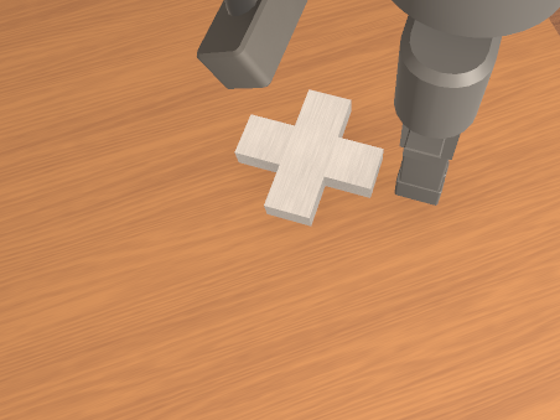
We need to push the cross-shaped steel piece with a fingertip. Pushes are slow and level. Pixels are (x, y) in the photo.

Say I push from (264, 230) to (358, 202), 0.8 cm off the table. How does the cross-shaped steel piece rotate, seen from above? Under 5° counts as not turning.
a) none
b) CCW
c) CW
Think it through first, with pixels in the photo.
In the photo, it goes mostly right.
The center of mass is at (310, 155).
The push's line passes below the center of mass.
Pushing right, below the center of mass, turns it counterclockwise.
Answer: b
